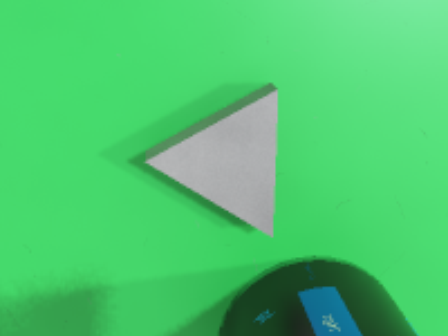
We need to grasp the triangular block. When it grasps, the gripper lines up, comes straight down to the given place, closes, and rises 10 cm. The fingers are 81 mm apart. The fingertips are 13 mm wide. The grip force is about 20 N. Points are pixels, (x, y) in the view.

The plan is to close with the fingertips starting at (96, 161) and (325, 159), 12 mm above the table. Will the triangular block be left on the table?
No
